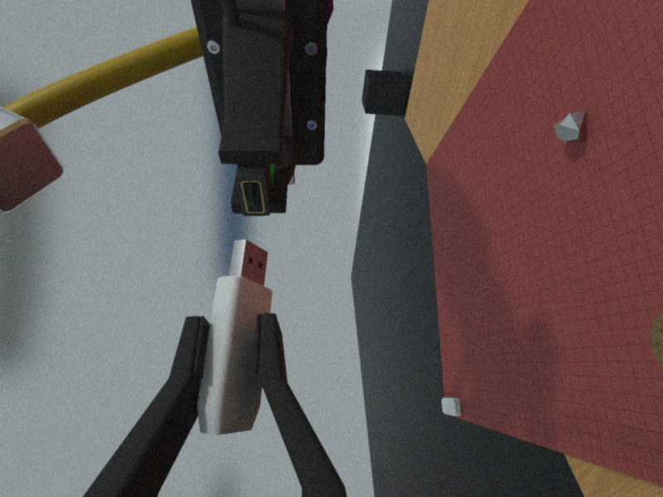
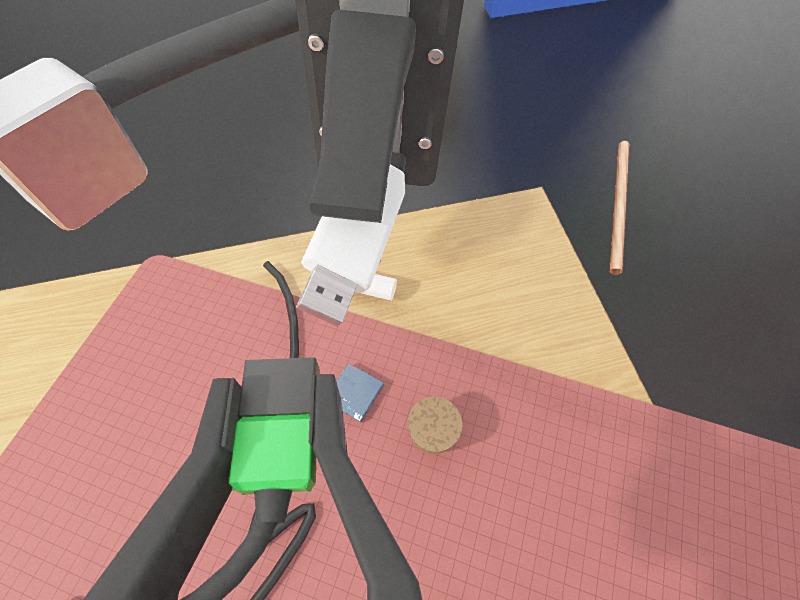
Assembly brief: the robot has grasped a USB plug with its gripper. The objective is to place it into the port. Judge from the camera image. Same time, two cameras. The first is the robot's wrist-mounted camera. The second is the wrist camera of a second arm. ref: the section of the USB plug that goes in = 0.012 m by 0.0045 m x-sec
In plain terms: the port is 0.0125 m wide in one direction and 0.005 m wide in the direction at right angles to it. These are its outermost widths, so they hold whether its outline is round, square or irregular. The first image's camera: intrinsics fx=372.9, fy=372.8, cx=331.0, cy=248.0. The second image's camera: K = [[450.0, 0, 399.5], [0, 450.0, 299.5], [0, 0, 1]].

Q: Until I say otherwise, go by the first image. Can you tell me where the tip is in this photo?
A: (251, 246)

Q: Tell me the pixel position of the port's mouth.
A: (253, 197)

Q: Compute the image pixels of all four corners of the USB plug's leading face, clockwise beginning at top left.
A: (233, 240), (246, 238), (268, 251), (256, 253)

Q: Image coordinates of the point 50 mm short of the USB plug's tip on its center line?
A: (228, 424)

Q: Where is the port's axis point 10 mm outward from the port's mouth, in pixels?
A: (250, 220)

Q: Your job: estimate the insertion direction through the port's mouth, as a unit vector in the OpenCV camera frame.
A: [-0.04, -0.77, 0.63]

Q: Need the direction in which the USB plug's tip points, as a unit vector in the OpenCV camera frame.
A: [0.05, -0.94, 0.34]

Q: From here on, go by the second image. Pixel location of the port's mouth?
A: (283, 365)

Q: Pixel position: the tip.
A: (319, 315)

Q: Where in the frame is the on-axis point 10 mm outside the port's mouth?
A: (286, 328)

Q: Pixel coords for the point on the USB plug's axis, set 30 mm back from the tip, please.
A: (357, 223)

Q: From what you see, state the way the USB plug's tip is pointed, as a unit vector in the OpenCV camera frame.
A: [-0.29, 0.86, -0.41]

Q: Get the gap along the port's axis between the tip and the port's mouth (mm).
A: 13.2 mm

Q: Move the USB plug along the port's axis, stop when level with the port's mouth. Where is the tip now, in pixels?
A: (316, 364)

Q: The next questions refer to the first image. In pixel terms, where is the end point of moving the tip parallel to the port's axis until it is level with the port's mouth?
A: (255, 215)

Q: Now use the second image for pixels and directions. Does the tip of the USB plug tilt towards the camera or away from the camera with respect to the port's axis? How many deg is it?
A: Away, 9°

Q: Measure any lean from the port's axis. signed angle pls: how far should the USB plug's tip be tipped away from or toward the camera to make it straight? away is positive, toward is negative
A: -9°

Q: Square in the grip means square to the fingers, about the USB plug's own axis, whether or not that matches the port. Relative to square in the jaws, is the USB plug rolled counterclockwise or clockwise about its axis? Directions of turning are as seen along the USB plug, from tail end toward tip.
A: Counterclockwise

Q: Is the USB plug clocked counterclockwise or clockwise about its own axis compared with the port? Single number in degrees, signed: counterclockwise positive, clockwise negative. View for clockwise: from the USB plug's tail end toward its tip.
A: 25

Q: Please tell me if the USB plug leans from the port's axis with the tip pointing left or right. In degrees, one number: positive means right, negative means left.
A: -18

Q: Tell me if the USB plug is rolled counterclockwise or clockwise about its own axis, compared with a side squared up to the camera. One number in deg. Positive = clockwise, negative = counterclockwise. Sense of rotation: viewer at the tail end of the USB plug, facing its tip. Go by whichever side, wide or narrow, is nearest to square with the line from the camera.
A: -9

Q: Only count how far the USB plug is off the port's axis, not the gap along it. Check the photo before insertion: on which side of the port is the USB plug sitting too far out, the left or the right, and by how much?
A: The right, 7.8 mm

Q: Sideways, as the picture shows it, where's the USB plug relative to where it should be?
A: Too far right

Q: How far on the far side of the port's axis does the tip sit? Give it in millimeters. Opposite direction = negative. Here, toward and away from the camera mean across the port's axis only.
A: -1.8

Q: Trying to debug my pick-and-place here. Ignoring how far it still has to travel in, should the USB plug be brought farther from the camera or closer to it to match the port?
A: Farther
